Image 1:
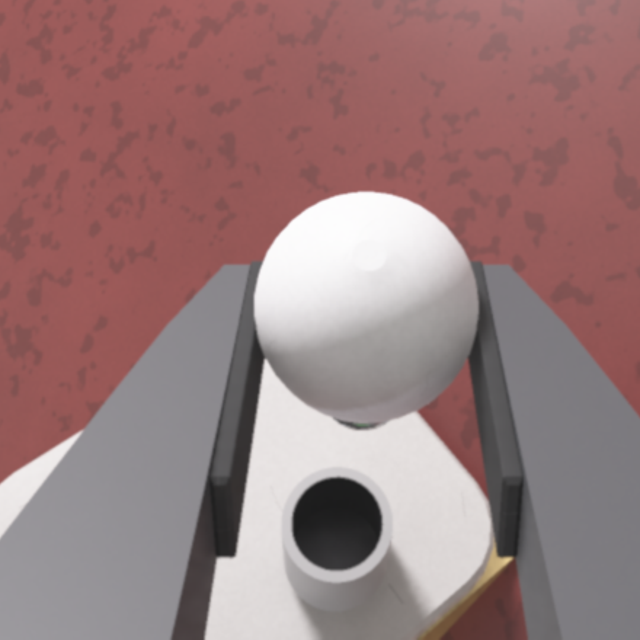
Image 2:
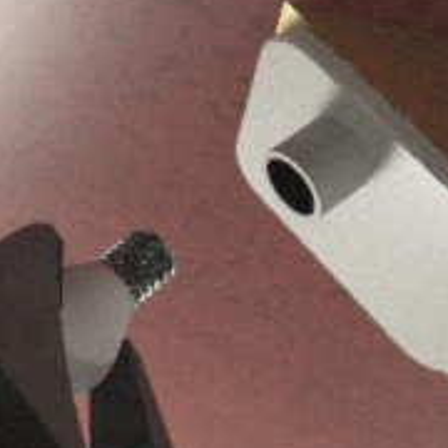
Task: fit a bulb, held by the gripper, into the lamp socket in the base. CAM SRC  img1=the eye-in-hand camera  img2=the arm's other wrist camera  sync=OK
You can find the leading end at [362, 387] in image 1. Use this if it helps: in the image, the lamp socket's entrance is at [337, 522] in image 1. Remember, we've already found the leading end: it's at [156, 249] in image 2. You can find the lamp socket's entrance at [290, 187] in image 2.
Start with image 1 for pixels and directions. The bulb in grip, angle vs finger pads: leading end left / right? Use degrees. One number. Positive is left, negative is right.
1
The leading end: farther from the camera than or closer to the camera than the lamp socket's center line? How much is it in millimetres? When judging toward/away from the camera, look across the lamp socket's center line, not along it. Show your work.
Image 1: leading end at [362, 387], lamp socket at [337, 522]
Image 2: leading end at [156, 249], lamp socket at [290, 187]
Let g be the gap along the axis, d the offset away from image 1's camera, and s the offset to the right in image 1
s ≈ 2.5 mm
In image 1 it looks 16.4 mm out along the axis: 0.35 g + 0.94 d - 0.02 s = 16.4
In image 2 it looks 27.4 mm out along the axis: 0.9 g + 0.39 d - 0.18 s = 27.4
Solving: g = 27.9 mm, d = 7.1 mm
So: 7.1 mm farther
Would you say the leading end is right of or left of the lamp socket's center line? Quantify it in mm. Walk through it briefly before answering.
Leading end at [362, 387], lamp socket at [337, 522]
Gap along the axis ≈ 27.8 mm
Pushed straight in, it lands at [356, 474]
Its miss has a component of 16.8 px right
Scale that way ≈ 6.65 px/mm
Offset = 16.8 / 6.65 = 2.5 mm
So: 2.5 mm right
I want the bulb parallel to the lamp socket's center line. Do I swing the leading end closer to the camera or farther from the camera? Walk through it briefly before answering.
If it were straight, the bulb would be seen about 27° from end-on
It's seen about 19° from end-on
Its tail end leans 27 - 19 = 8° closer to the camera, so its leading end points farther from the camera
So: closer
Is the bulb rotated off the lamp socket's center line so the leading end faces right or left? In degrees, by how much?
0°
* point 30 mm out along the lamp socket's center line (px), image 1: [340, 430]
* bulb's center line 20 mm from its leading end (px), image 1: [365, 328]
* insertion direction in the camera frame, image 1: [-0.04, 0.71, 0.71]
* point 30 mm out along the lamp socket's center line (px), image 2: [169, 273]
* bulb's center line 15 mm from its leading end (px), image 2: [100, 295]
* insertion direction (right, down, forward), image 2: [0.81, -0.56, 0.17]
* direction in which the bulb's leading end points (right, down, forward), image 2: [0.75, -0.59, 0.30]
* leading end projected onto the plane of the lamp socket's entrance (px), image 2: [264, 173]
